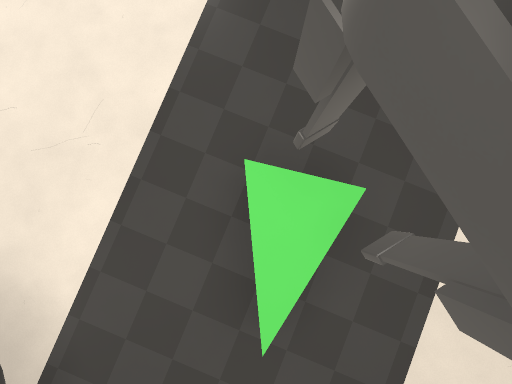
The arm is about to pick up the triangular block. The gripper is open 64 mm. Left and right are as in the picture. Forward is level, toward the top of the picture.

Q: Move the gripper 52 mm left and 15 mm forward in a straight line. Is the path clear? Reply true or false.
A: false
